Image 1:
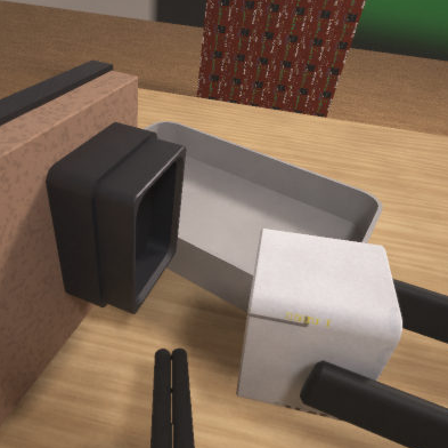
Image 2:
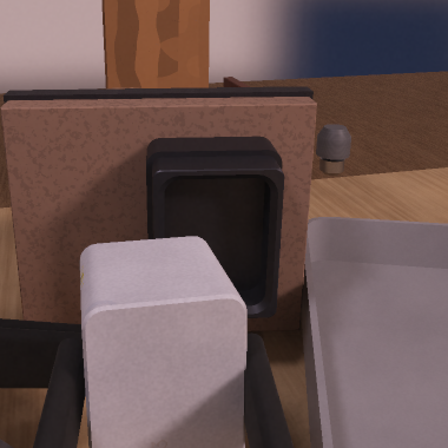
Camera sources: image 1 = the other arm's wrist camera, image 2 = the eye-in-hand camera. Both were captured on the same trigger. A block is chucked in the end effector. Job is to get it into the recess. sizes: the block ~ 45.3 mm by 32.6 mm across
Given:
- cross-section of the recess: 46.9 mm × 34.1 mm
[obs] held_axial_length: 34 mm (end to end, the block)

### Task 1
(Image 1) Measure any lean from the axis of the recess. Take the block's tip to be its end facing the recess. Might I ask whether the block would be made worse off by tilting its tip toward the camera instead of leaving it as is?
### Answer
Yes
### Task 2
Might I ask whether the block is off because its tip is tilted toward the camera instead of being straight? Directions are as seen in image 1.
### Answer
Yes
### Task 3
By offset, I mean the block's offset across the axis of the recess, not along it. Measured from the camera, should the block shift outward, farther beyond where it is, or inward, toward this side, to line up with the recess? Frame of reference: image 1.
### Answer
Outward
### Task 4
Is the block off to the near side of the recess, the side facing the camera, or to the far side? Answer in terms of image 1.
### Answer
near
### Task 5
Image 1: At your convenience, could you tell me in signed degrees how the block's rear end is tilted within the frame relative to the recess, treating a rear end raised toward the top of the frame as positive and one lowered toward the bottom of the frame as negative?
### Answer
+10°
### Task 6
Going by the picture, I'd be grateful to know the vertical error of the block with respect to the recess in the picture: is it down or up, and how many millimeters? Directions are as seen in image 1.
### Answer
Down, 15.7 mm
